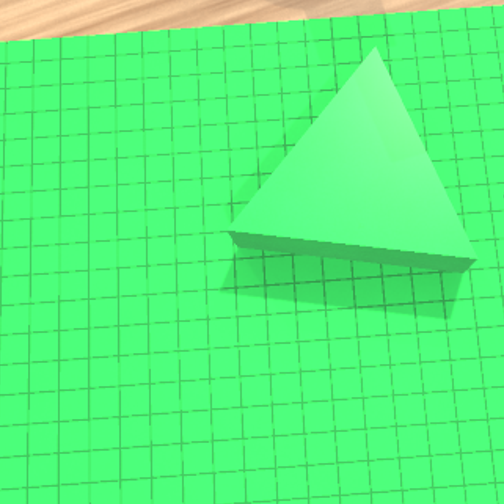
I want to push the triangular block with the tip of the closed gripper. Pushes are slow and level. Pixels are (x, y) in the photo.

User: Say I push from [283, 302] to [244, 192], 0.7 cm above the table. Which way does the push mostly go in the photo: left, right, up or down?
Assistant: up

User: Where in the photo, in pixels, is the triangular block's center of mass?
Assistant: [358, 187]

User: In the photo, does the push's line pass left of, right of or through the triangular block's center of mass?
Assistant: Left of it

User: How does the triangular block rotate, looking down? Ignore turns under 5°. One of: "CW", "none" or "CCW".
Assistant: CW
